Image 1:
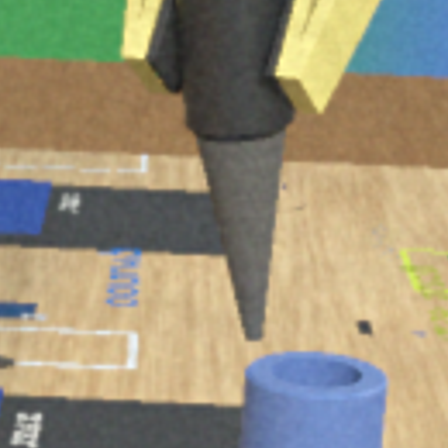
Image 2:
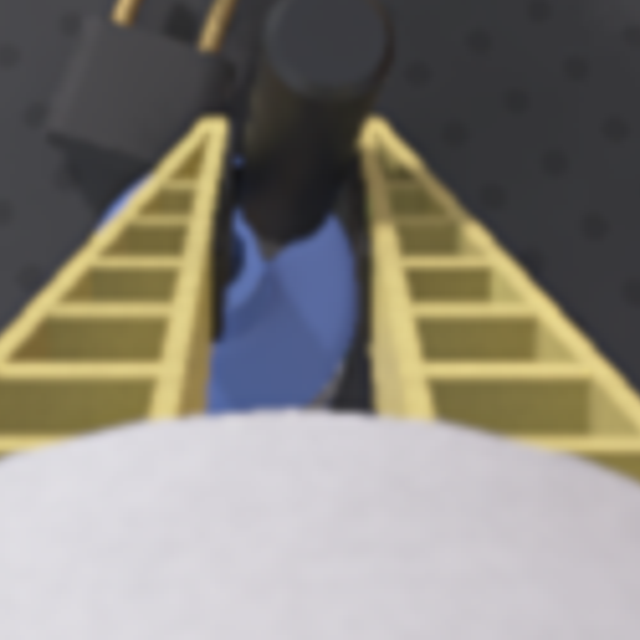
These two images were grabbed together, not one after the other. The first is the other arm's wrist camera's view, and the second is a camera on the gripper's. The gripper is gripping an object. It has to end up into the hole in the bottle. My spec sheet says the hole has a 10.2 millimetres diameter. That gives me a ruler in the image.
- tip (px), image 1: [253, 338]
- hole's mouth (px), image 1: [316, 372]
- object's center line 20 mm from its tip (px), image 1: [242, 163]
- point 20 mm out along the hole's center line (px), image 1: [330, 194]
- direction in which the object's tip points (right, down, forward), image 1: [0.09, 0.91, 0.41]
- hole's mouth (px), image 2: [208, 255]
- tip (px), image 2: [267, 254]
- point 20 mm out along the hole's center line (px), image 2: [199, 224]
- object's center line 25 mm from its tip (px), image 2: [284, 194]
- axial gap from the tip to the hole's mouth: 2.5 mm
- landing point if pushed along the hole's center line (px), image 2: [267, 258]
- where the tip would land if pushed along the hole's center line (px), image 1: [252, 359]
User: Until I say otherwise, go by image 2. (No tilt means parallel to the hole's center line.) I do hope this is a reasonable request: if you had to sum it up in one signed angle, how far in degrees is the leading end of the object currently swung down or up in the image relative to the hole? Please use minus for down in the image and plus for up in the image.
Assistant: -5°
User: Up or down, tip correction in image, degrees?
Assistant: Up 5°
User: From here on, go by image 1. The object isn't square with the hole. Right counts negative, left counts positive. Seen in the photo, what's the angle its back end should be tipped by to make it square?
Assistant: -7°
